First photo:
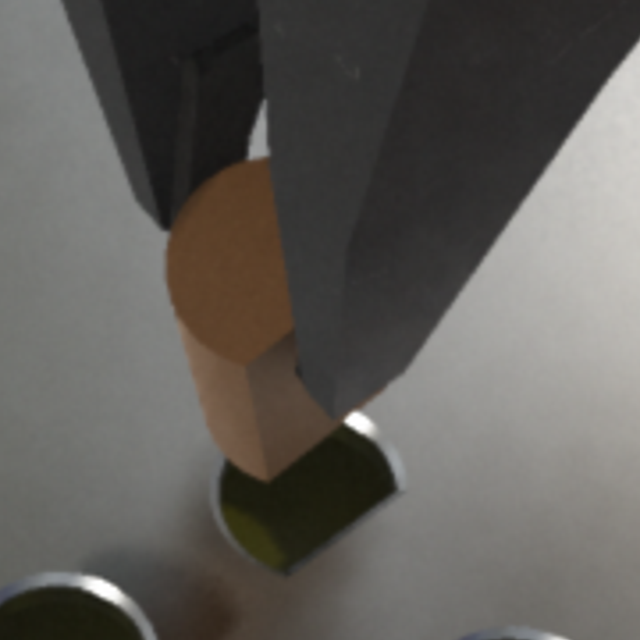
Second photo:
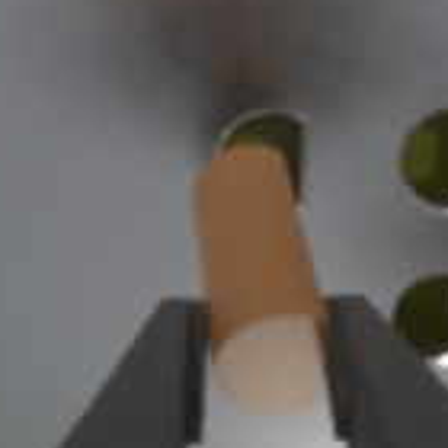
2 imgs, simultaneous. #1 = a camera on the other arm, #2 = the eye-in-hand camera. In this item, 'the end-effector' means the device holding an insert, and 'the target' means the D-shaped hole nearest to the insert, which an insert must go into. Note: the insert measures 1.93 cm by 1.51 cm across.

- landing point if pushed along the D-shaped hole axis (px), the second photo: (246, 163)
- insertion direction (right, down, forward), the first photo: [-0.05, 0.41, 0.91]
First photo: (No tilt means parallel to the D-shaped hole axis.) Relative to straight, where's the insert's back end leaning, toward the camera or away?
It's leaning toward the camera.
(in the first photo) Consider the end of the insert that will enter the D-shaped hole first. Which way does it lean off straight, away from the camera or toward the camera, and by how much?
Away from the camera, 13°
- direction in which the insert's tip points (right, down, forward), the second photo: [-0.05, -0.60, 0.80]
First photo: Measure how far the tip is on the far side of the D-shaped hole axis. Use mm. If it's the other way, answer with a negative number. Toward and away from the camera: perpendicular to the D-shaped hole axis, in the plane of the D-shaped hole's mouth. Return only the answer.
4
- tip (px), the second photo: (248, 193)
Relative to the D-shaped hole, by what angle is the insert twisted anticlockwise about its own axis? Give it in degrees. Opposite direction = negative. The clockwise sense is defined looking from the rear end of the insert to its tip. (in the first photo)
0
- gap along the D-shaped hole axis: 14 mm
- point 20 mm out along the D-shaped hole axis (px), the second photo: (277, 209)
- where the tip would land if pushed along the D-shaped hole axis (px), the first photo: (285, 456)
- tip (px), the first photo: (294, 394)
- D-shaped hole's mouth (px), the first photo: (309, 489)
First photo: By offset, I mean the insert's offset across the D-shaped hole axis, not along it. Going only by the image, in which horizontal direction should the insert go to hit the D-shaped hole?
Rightward
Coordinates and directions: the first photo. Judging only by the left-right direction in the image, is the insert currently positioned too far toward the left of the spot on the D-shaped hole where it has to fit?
Yes
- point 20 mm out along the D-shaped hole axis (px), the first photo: (324, 401)
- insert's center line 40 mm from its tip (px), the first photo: (277, 264)
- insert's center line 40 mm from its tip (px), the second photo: (283, 364)
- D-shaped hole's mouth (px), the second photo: (271, 165)
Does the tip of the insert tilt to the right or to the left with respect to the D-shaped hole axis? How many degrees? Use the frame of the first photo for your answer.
right, 4 degrees
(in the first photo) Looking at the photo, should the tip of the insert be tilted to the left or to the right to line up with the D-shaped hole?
To the left.
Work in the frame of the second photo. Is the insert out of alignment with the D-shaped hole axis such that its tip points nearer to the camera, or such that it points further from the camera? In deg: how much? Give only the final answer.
nearer, 13 degrees
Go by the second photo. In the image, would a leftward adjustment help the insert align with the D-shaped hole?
No
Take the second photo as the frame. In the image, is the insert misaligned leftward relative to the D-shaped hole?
Yes
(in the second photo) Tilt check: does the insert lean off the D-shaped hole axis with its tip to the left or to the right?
left
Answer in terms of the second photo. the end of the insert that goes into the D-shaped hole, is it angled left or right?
left
